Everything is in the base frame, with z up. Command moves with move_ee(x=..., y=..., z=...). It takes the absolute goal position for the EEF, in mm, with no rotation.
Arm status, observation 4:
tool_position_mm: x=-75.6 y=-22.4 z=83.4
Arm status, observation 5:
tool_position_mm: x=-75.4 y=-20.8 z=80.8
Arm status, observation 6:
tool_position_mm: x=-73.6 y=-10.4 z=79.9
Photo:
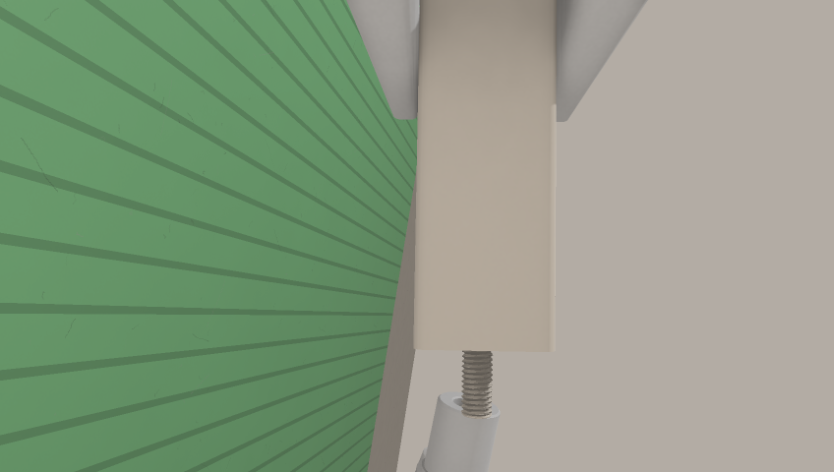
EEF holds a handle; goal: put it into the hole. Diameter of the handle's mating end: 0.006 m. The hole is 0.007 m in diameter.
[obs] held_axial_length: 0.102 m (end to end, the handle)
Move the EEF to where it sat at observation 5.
move_ee(x=-75.4, y=-20.8, z=80.8)
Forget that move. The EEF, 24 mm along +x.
move_ee(x=-49.6, y=-10.4, z=79.9)
